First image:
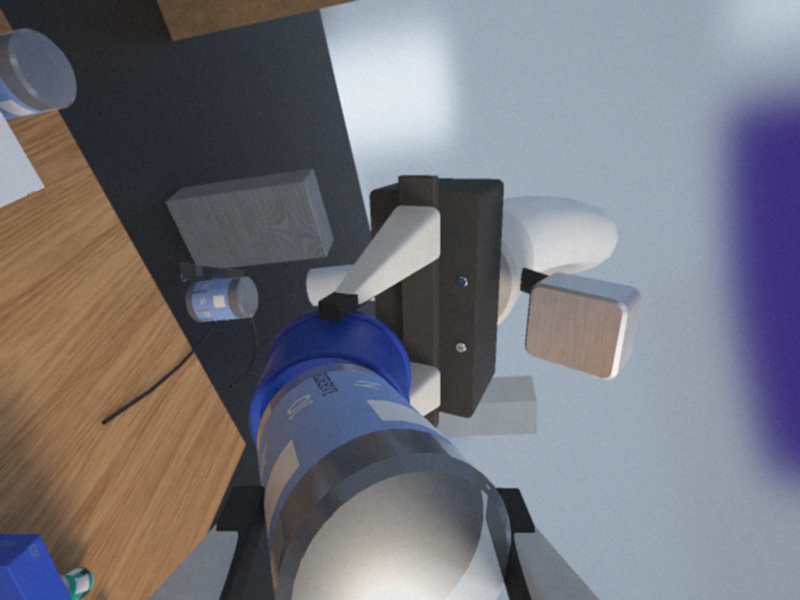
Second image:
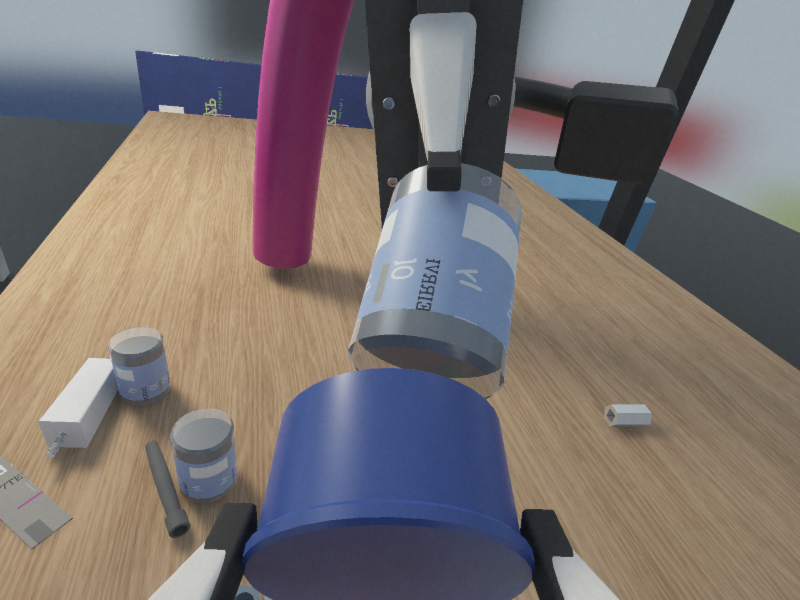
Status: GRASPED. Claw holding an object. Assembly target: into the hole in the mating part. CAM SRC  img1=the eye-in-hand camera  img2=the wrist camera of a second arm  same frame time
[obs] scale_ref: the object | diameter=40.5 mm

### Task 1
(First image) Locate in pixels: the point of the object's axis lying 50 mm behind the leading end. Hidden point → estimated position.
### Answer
(391, 548)

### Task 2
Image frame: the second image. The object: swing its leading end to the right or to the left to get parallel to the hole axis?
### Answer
Right

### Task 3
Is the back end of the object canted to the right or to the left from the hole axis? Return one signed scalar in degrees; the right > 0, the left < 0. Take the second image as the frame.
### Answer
12

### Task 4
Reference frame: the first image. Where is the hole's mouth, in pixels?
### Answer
(330, 424)

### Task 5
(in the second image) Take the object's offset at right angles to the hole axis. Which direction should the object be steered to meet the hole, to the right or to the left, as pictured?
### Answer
It should be steered to the left.

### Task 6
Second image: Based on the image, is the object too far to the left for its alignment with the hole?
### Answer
No

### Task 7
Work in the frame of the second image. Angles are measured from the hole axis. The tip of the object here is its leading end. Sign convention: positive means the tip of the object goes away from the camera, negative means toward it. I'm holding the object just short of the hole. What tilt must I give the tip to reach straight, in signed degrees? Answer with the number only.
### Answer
-18

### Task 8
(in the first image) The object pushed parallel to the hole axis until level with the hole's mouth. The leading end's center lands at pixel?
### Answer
(337, 402)

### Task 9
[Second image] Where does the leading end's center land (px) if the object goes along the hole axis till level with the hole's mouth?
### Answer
(424, 430)

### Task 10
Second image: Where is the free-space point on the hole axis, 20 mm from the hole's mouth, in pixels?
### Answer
(391, 369)

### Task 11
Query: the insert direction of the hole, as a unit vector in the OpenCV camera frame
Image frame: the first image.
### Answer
[-0.02, -0.35, 0.93]

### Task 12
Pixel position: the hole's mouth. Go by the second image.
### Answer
(390, 436)

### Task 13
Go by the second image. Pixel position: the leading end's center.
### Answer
(422, 378)

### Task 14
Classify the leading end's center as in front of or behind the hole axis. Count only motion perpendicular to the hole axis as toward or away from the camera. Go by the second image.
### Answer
In front

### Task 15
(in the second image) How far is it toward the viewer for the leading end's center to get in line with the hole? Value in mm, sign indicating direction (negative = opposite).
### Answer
-2.5

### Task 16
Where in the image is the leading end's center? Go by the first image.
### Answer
(332, 432)

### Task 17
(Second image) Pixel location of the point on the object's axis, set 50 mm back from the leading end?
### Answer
(452, 226)

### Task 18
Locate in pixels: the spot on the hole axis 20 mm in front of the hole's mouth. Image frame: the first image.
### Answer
(322, 469)

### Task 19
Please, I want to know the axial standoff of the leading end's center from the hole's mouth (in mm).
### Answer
15.0 mm

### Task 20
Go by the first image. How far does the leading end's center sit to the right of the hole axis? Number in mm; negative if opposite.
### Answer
1.1

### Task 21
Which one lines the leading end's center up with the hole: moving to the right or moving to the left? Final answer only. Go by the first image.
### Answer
Left

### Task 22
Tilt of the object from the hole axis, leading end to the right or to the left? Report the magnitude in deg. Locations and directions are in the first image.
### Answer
Left, 15 degrees
